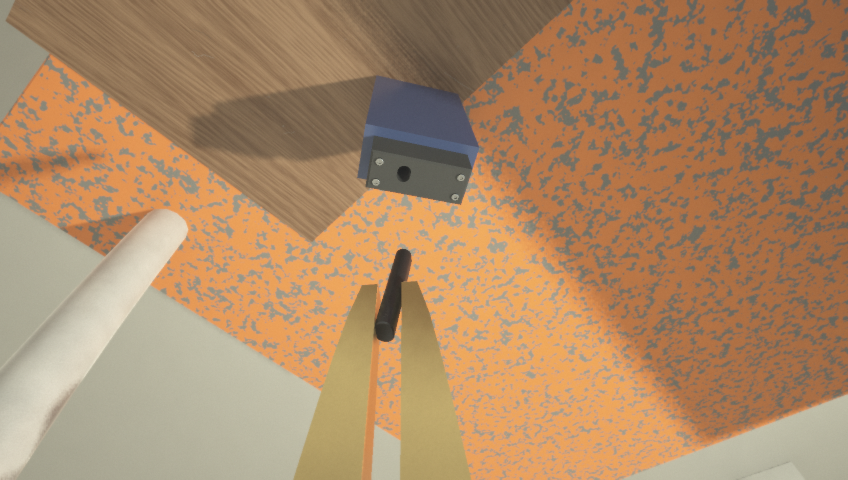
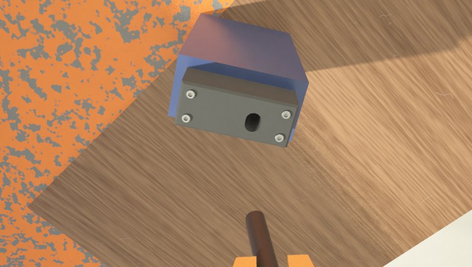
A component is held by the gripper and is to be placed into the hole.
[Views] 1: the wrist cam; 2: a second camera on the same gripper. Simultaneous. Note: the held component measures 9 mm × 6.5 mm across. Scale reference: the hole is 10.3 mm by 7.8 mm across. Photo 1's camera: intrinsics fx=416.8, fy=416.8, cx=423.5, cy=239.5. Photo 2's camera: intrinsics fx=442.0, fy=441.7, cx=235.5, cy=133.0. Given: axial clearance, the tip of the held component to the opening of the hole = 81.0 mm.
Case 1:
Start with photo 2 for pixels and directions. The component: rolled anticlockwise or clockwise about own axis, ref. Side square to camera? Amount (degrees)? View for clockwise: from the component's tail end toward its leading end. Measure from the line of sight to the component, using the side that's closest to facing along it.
Clockwise, 8°
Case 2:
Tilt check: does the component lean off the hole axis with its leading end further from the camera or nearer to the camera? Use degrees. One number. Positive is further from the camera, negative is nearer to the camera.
-3
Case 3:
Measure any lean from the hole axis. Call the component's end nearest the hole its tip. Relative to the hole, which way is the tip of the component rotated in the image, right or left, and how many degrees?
Left, 8 degrees
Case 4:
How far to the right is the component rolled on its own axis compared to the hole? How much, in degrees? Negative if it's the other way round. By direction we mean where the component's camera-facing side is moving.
-17
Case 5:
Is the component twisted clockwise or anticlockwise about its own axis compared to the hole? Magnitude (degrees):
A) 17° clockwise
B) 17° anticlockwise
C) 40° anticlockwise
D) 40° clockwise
B
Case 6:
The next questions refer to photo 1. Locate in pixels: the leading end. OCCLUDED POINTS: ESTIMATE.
(404, 257)
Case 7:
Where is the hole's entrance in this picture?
(403, 174)
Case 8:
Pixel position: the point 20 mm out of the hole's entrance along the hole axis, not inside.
(403, 190)
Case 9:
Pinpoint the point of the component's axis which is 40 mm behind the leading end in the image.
(386, 323)
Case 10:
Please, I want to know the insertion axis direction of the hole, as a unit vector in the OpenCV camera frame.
[-0.04, -0.56, 0.83]
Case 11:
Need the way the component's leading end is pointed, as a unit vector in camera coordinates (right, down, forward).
[0.11, -0.52, 0.85]
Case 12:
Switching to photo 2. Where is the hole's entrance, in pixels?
(252, 122)
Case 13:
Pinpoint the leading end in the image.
(255, 220)
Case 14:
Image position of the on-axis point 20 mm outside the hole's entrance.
(253, 140)
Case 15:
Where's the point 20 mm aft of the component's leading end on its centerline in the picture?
(265, 263)
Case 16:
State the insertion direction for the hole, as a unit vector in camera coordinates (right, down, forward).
[0.02, -0.42, 0.91]
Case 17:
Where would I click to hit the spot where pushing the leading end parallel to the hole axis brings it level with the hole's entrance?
(252, 123)
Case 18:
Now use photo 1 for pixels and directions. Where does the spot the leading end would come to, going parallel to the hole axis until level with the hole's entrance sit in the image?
(403, 173)
